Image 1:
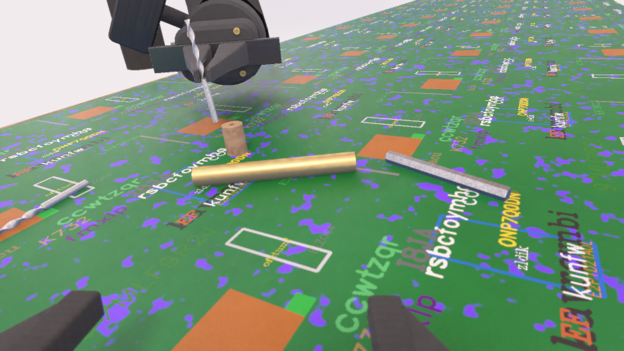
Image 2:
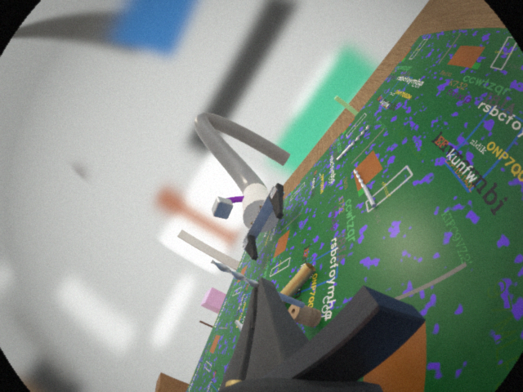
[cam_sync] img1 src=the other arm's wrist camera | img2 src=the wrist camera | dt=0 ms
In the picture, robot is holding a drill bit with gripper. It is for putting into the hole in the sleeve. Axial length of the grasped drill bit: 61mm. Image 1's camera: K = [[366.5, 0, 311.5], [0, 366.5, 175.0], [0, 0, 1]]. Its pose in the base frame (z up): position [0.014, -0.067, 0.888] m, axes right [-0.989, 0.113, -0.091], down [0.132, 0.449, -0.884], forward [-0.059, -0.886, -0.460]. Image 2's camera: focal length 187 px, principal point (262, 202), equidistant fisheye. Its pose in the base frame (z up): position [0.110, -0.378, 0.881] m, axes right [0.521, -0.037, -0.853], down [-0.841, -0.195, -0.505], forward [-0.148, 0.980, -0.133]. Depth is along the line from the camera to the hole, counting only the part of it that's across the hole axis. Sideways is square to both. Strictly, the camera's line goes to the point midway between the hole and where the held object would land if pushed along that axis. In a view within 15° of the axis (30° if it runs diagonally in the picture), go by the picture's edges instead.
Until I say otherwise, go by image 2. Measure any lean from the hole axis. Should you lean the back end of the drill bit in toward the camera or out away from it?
away
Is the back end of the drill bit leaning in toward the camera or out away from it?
toward
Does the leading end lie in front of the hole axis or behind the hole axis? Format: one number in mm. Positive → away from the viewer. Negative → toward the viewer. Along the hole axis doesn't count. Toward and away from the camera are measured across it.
-9.8
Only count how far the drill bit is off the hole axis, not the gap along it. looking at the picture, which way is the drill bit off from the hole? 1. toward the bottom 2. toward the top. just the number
2
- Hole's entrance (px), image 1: (231, 124)
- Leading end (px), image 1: (216, 122)
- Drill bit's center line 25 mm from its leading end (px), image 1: (204, 82)
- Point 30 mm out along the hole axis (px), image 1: (222, 76)
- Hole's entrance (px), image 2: (293, 311)
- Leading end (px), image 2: (302, 305)
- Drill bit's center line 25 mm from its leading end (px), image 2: (269, 291)
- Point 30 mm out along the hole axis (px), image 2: (252, 295)
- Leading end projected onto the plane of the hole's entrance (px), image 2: (304, 306)
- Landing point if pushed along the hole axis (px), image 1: (216, 123)
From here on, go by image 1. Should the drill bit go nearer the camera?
Yes
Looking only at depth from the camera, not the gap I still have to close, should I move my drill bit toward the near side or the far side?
Toward the near side.
